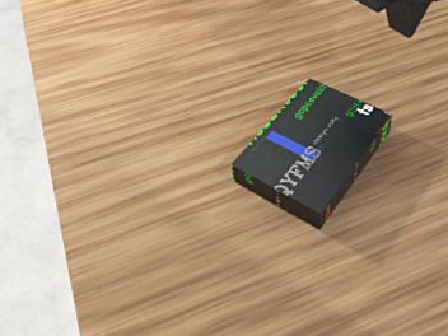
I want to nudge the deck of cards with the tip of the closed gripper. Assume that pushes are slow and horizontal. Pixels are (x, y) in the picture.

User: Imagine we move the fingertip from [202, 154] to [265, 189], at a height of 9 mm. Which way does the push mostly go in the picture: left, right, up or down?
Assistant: right

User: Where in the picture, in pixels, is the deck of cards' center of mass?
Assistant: [314, 147]

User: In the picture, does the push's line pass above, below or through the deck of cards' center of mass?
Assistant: Below it

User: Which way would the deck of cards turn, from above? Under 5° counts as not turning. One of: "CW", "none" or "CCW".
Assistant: CCW
